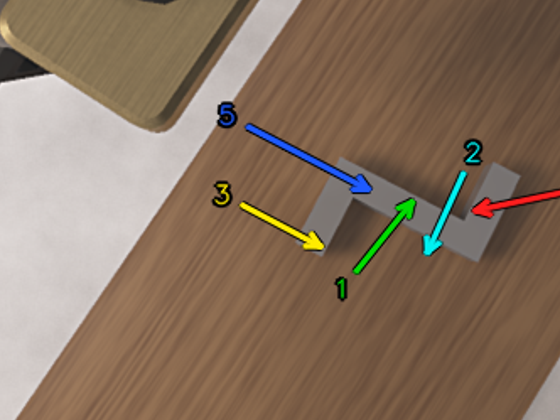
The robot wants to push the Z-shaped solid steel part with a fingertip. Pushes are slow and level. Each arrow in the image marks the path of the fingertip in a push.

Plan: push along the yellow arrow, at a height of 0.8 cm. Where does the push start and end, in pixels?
From (242, 205) to (320, 246)

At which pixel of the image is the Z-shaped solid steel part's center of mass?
(406, 209)

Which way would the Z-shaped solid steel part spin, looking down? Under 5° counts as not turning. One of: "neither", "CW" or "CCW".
CCW
